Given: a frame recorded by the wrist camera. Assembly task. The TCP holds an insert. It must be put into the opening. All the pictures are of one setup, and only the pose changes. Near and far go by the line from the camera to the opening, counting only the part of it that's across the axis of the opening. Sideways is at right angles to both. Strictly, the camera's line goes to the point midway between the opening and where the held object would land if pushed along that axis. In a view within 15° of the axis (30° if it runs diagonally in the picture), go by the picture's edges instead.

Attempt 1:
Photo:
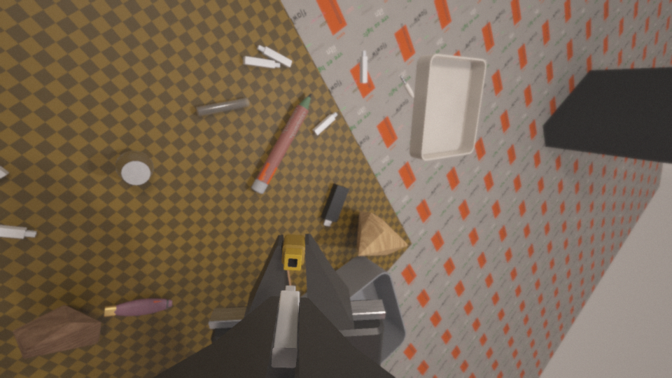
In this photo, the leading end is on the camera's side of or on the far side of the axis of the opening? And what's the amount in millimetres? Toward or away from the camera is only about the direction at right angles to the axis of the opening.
0.0 mm
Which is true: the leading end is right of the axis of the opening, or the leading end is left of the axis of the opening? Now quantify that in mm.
0.0 mm
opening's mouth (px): (292, 262)

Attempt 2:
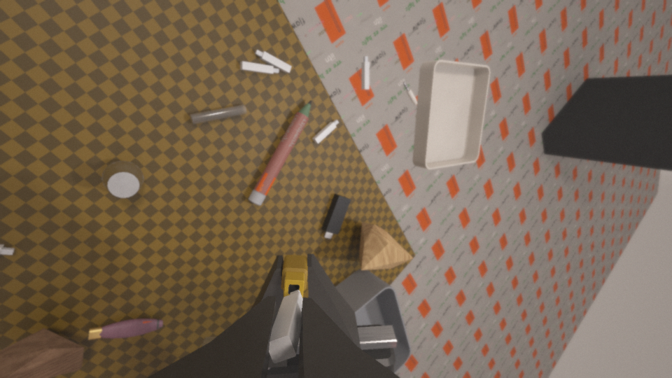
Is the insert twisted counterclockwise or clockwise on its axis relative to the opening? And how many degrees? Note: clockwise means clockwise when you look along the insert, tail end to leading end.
counterclockwise, 25.6°
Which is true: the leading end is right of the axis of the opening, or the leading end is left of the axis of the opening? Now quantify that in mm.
right, 1.1 mm
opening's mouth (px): (293, 289)

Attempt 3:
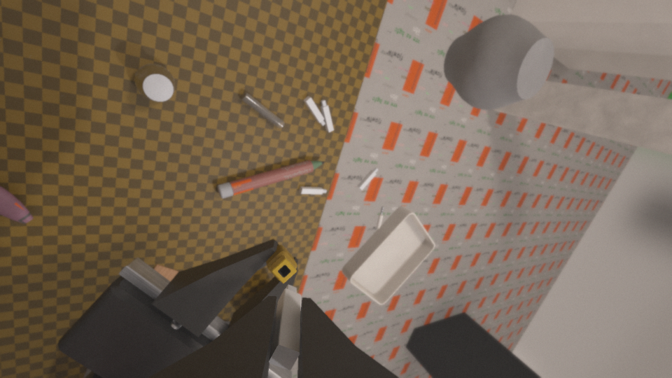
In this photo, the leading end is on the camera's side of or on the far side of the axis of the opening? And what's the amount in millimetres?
far side, 3.4 mm
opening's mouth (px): (284, 271)

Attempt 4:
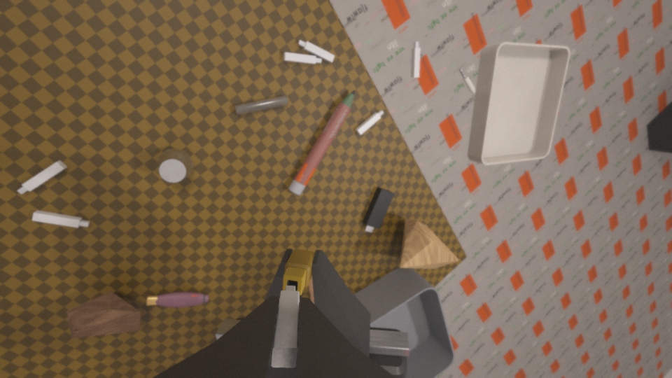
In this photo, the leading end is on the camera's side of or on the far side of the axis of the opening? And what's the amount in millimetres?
far side, 0.1 mm
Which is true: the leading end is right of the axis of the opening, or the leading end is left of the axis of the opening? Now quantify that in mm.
0.0 mm
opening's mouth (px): (292, 285)

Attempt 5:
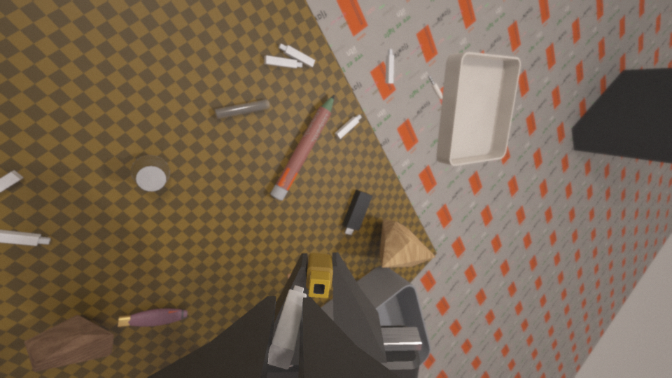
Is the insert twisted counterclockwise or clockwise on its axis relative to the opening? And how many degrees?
clockwise, 11.6°
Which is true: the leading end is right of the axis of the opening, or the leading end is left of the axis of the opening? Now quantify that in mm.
left, 8.6 mm
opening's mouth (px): (319, 289)

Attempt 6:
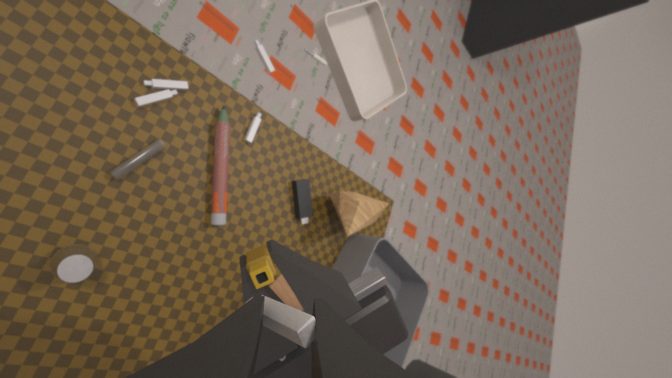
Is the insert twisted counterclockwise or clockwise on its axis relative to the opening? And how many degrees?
counterclockwise, 1.9°
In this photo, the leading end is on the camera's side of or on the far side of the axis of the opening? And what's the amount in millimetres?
far side, 4.8 mm
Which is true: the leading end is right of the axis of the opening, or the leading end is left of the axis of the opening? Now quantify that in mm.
left, 4.9 mm
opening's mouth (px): (261, 277)
